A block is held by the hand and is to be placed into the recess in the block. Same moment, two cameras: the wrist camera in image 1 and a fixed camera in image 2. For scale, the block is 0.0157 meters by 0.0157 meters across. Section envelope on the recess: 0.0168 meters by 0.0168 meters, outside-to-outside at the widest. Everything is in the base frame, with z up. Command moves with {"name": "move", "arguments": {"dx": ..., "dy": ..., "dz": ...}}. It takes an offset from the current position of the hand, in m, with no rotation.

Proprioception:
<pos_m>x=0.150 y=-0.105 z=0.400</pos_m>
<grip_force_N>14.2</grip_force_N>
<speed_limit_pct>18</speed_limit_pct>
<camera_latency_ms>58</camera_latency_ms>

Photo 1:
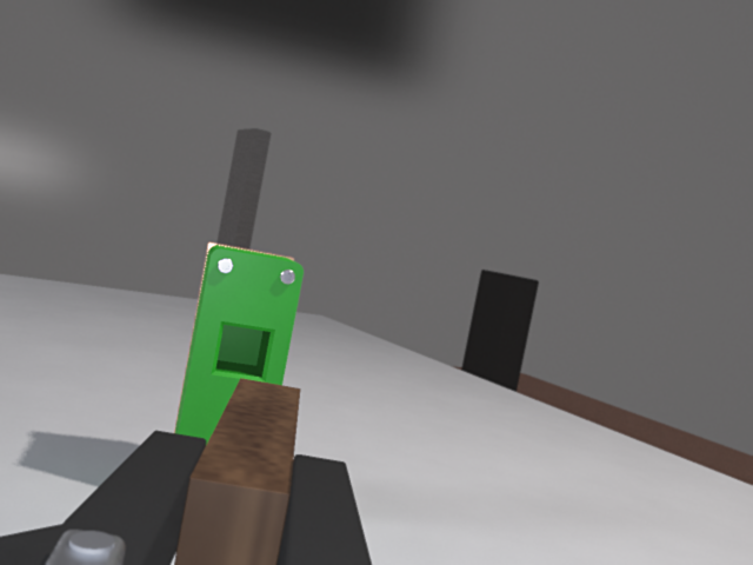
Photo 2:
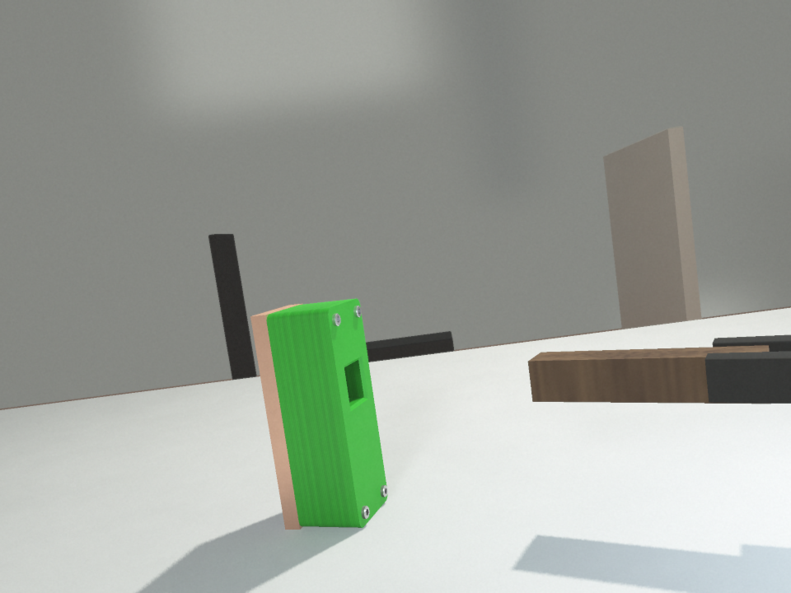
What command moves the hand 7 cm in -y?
{"name": "move", "arguments": {"dx": 0.000, "dy": -0.070, "dz": 0.000}}
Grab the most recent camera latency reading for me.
58 ms
